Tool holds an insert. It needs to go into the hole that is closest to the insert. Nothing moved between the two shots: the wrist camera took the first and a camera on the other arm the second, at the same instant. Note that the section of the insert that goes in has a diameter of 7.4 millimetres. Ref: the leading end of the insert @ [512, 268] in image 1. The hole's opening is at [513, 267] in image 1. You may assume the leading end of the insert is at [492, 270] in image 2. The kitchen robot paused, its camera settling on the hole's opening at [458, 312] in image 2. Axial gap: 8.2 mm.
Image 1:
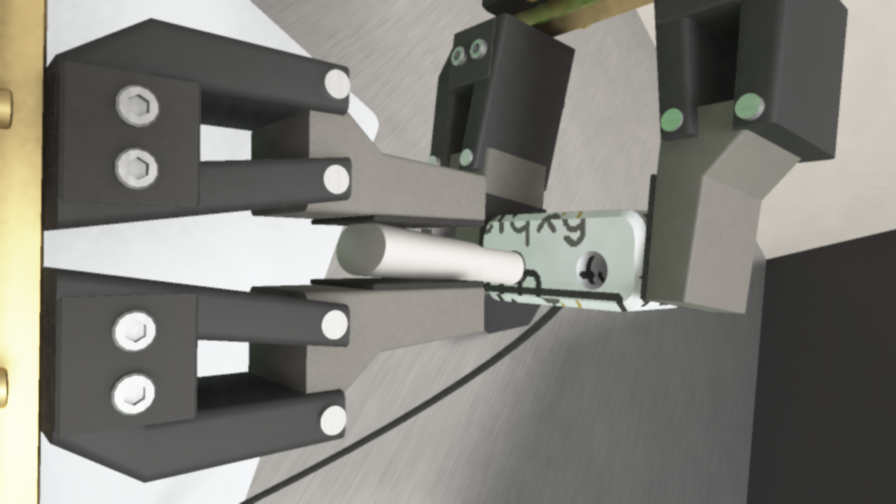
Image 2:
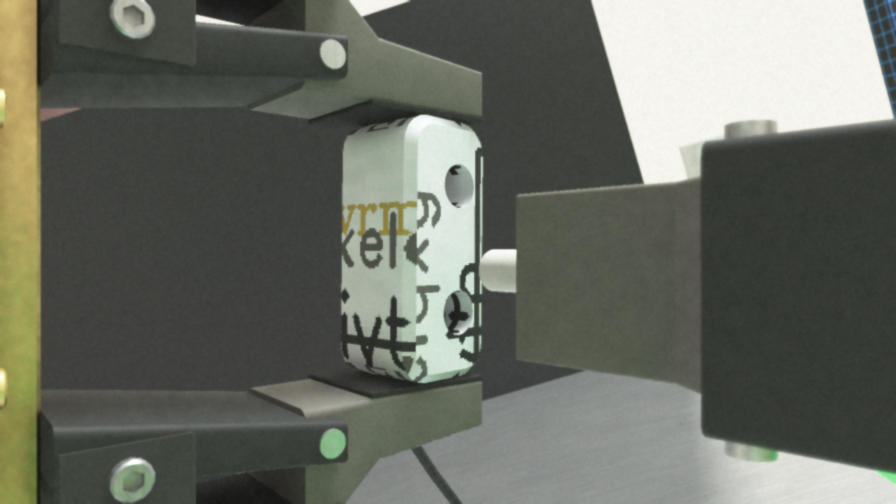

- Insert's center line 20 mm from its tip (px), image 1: [443, 259]
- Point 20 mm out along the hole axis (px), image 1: [449, 268]
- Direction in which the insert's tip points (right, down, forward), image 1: [0.78, 0.11, 0.62]
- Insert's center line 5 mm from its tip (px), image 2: [513, 271]
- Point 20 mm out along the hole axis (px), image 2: [547, 320]
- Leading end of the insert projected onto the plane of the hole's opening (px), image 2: [458, 269]
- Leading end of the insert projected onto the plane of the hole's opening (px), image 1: [537, 268]
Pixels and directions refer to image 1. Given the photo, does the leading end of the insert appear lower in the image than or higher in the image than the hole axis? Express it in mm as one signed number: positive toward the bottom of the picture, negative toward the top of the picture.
0.1
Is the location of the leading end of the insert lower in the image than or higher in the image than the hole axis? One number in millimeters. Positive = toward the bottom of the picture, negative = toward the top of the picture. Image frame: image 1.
0.1
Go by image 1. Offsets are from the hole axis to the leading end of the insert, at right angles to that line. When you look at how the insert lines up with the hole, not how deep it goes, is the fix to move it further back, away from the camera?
Yes
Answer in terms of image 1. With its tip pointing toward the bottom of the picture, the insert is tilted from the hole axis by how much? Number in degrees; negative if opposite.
6
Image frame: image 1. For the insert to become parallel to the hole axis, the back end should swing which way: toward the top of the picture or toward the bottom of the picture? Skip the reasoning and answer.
Down
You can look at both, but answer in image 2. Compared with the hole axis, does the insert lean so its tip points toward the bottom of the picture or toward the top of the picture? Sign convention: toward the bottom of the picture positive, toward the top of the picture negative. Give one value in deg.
0
